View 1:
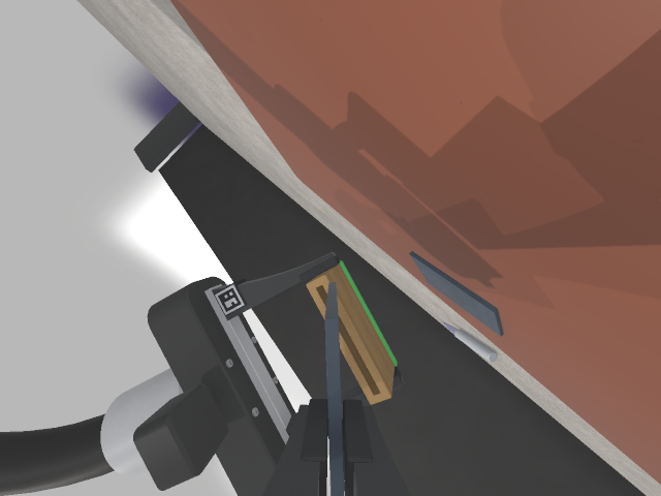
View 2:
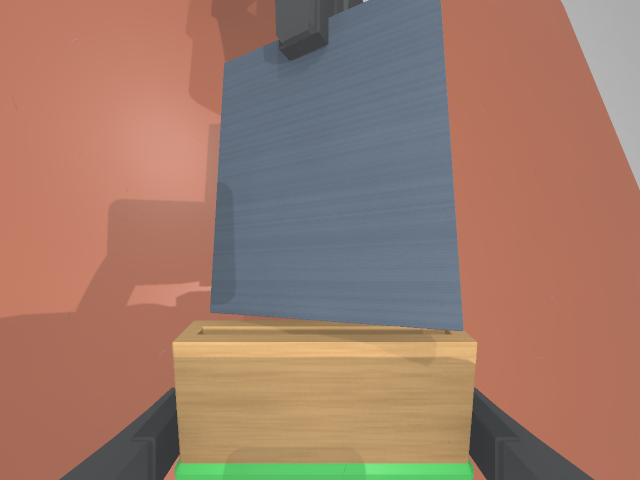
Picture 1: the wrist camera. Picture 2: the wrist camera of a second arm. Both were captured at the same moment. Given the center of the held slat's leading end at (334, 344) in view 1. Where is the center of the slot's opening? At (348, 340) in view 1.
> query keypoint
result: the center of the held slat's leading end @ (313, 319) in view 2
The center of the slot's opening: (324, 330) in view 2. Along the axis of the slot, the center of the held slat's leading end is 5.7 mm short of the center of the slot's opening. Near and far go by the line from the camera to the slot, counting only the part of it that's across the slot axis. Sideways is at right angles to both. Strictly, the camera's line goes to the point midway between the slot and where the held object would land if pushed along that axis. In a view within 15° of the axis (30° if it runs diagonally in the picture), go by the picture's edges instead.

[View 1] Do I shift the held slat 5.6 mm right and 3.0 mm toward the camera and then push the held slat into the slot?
No. Swing the held slat's tail end 10 degrees left and 13 degrees away from the camera, pivoting on its leading end. Turn it 27 degrees counterclockwise, as seen from its tail end. Then make that move, and guide it straight in.
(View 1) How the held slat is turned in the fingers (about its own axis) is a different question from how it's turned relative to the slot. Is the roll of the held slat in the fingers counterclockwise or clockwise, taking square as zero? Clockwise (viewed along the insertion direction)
Counterclockwise
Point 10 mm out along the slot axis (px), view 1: (344, 348)
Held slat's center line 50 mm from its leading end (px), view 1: (335, 387)
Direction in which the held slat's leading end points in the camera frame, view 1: [0.01, 0.01, 1.00]
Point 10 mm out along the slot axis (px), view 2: (324, 294)
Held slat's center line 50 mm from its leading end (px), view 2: (314, 131)
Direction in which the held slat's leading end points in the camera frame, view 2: [0.00, 0.99, -0.15]
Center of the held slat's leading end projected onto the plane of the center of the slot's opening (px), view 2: (313, 340)
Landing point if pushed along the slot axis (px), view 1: (336, 339)
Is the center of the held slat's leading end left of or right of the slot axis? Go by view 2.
Left
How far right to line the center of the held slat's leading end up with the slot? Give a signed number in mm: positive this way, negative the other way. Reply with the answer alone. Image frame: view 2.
2.8
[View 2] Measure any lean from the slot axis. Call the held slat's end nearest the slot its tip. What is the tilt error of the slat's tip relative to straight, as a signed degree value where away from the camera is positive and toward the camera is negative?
-16°
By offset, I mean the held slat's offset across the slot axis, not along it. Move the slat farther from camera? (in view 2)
Yes
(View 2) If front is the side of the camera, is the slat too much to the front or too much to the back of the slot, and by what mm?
Too much to the front, 5.7 mm.
